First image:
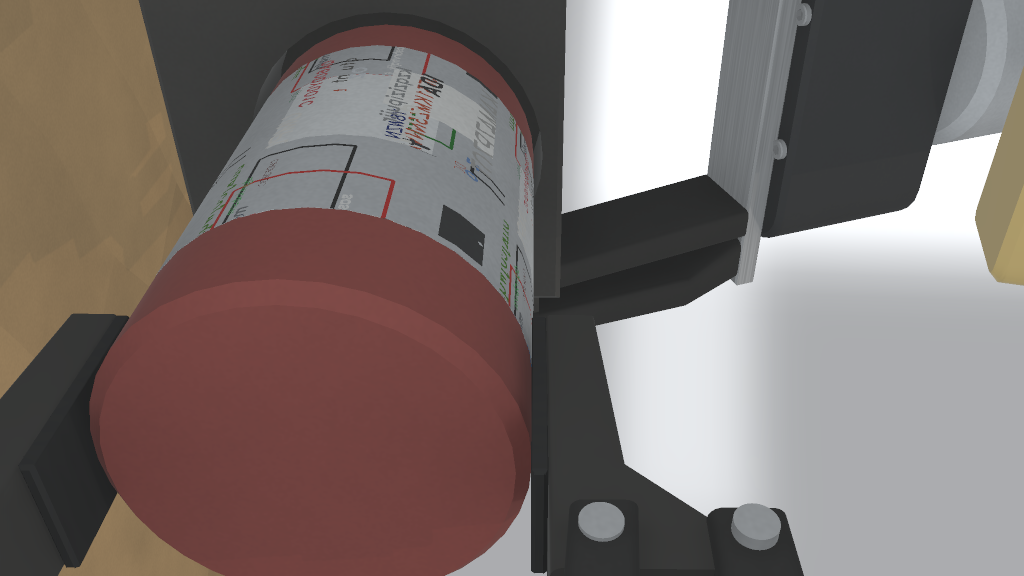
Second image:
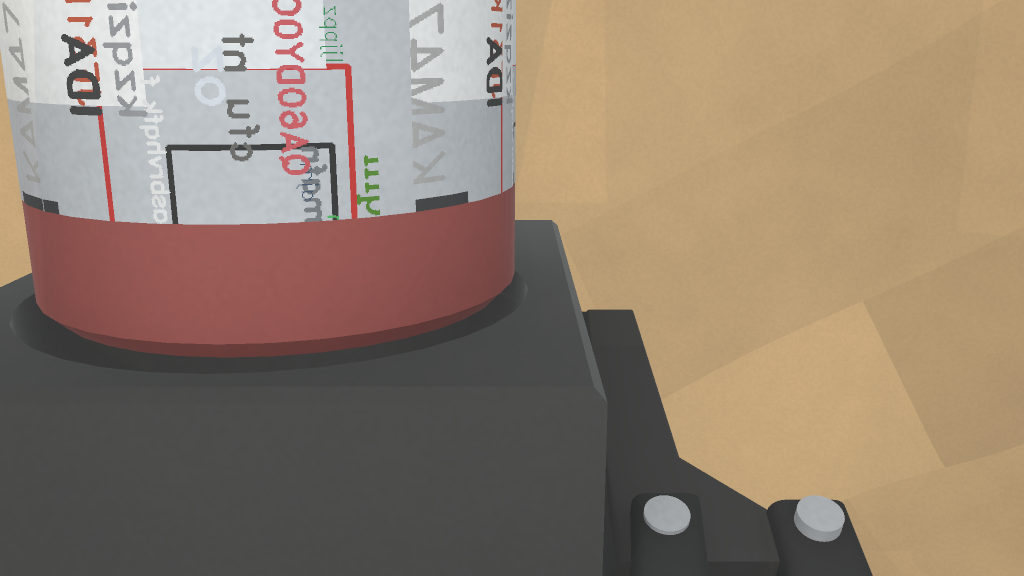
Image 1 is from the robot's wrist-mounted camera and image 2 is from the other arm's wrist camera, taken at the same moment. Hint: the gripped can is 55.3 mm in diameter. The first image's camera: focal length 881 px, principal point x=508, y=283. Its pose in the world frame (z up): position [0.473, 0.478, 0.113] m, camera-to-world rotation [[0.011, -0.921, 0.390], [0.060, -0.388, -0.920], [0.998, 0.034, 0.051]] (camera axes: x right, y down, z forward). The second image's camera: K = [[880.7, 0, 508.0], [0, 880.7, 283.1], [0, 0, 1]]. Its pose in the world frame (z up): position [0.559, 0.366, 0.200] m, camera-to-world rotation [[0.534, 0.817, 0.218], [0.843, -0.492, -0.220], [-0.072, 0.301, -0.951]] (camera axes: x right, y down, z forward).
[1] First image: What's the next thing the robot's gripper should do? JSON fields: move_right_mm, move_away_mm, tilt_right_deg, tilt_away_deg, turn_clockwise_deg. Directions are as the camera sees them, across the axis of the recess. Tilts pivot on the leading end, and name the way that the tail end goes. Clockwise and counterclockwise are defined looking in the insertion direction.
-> {"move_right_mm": -0.3, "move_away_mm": 0.9, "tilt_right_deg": 0, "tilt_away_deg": 0, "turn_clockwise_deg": 0}
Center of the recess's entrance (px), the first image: x=397, y=156
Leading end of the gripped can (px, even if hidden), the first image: x=400, y=153
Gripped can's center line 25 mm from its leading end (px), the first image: x=382, y=214
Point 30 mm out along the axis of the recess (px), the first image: x=376, y=231
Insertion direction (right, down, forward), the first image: [0.03, -0.57, 0.82]
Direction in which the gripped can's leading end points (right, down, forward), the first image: [0.03, -0.57, 0.82]
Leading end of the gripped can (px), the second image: x=290, y=287
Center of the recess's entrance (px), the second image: x=285, y=288
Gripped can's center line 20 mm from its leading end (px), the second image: x=280, y=123
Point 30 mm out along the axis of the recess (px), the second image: x=268, y=36
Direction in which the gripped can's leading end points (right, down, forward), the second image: [0.00, 0.97, 0.26]
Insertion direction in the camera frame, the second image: [0.00, 0.97, 0.26]
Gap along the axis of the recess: 0 mm
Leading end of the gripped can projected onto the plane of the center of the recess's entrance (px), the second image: x=290, y=289
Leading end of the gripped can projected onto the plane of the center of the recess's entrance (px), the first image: x=400, y=153
